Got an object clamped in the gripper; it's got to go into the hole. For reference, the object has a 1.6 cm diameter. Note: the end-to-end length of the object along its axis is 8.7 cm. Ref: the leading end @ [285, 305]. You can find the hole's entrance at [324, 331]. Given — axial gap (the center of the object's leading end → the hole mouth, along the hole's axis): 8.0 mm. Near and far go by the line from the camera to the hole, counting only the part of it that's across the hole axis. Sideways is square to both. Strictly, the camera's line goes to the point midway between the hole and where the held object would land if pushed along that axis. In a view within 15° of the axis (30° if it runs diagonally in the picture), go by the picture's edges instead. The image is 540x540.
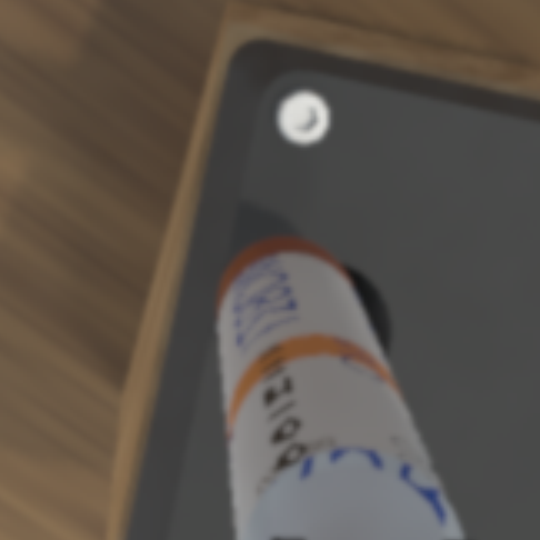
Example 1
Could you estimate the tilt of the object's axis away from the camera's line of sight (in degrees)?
16.3
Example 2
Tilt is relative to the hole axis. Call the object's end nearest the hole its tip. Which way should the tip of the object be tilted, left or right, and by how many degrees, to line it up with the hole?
Left, 3.0 degrees
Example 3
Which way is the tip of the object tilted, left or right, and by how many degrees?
Right, 3.0 degrees
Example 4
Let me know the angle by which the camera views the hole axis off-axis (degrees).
18.7
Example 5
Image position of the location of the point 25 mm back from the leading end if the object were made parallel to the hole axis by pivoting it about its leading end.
[319, 378]
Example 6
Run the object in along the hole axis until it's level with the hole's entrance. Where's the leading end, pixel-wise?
[276, 286]
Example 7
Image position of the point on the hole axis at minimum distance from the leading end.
[335, 352]
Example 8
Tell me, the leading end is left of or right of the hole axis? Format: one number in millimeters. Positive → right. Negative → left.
-2.8
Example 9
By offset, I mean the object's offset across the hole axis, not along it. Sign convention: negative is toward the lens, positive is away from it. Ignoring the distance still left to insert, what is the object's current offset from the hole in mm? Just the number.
-7.5
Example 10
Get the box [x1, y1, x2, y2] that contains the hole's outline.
[257, 261, 391, 401]
